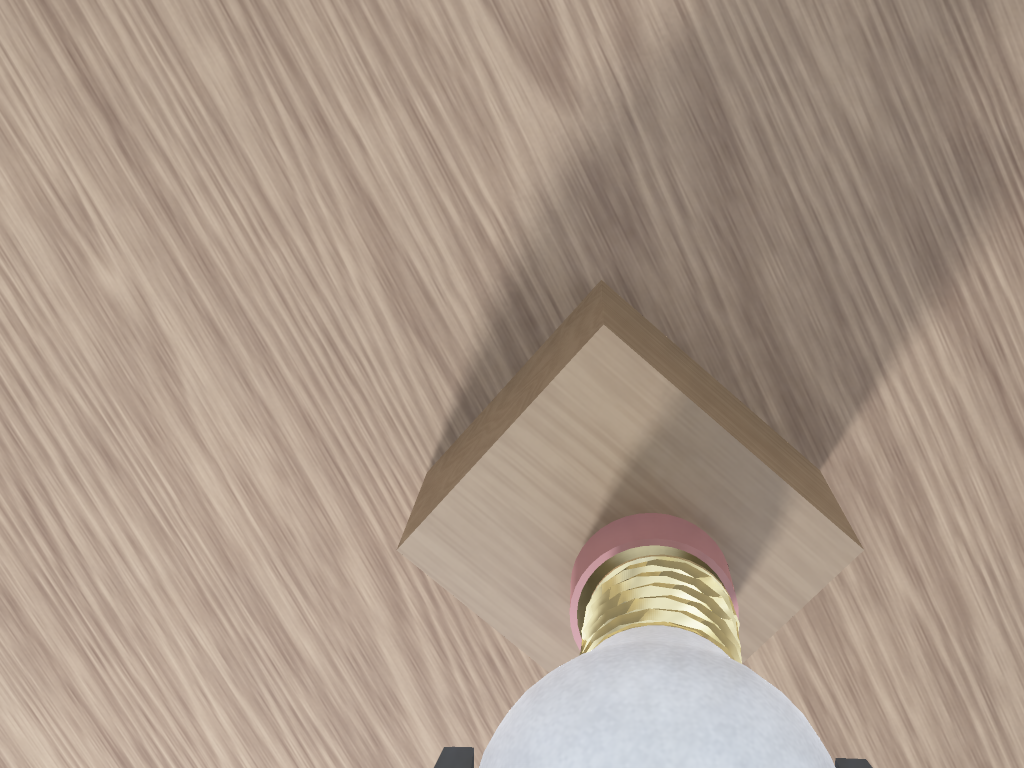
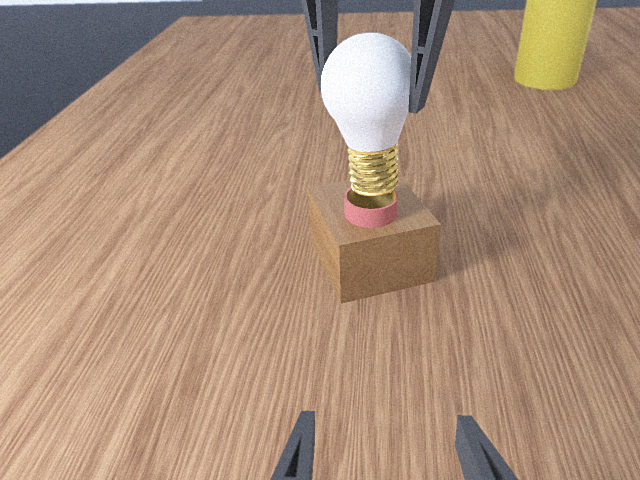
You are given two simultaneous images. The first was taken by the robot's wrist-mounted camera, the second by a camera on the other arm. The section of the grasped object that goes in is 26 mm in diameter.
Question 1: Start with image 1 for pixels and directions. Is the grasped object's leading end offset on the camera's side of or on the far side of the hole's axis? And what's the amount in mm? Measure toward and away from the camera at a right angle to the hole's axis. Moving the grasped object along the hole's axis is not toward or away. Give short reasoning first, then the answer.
Image 1: leading end at (660, 620), hole at (653, 616)
Image 2: leading end at (374, 185), hole at (371, 195)
Let g be the gap along the axis, d the offset away from image 1's camera, and s the offset to the right in image 1
s ≈ 1.1 mm
In image 1 it looks 0.9 mm out along the axis: 0.47 g + 0.88 d - 0.01 s = 0.9
In image 2 it looks 5.4 mm out along the axis: 0.85 g - 0.49 d - 0.18 s = 5.4
Solving: g = 5.5 mm, d = -1.9 mm
=> Camera's side, 1.9 mm
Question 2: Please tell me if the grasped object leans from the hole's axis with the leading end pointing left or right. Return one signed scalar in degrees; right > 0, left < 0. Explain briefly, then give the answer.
Leading end at (660, 620)
30 mm back along its center line: (658, 720)
If it were straight, that would be at (673, 720)
The difference has a component of 14.5 px left
At about 7.01 px/mm, that's 14.5 / 7.01 = 2.1 mm
Its back end leans asin(2.1 / 30) = 4° that way, so its leading end points right
=> +4
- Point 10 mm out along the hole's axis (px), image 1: (657, 644)
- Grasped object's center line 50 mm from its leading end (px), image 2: (369, 95)
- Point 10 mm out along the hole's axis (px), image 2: (371, 179)
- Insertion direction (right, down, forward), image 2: [0.04, 0.81, 0.59]
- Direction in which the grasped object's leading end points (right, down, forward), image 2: [0.10, 0.82, 0.56]
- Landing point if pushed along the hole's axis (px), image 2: (374, 194)
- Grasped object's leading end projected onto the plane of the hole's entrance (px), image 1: (659, 605)
